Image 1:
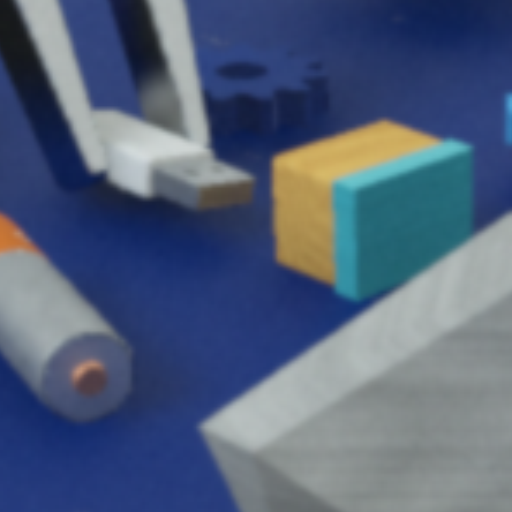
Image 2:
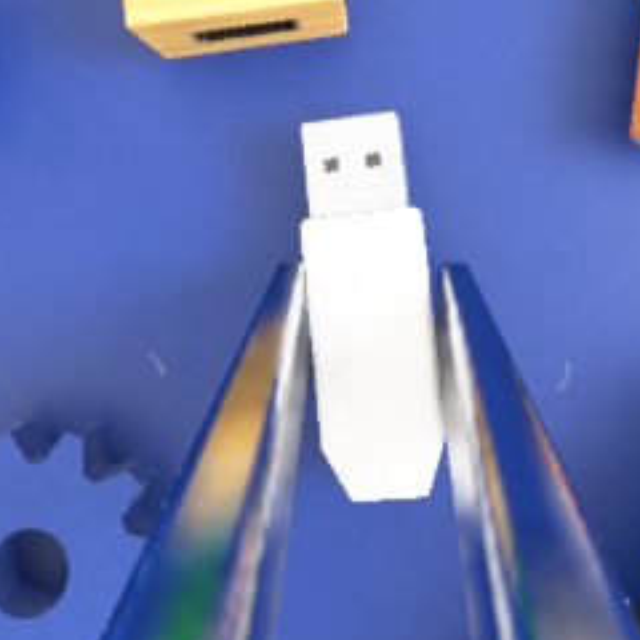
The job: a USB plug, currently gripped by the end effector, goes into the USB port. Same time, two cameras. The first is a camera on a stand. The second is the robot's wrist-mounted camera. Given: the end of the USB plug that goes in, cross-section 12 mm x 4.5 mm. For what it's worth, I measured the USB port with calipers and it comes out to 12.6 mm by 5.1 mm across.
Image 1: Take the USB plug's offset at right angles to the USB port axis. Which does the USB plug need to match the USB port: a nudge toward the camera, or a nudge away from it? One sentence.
It needs a nudge away from the camera.

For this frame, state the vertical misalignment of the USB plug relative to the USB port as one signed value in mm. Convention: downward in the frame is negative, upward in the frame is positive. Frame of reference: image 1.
-6.8 mm

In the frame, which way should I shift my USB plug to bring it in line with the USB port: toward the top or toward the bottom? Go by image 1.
top

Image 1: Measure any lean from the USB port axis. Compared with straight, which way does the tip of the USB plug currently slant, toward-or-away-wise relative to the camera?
Toward the camera

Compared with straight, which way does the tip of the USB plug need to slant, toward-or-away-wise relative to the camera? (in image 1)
Away from the camera
